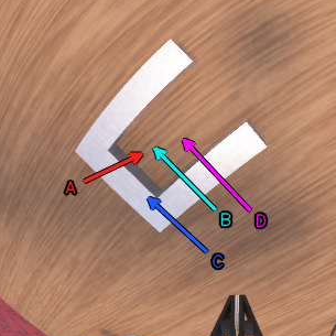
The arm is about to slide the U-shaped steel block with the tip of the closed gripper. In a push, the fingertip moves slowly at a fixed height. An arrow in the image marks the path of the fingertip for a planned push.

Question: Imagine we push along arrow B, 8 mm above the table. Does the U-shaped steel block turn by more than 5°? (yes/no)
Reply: no
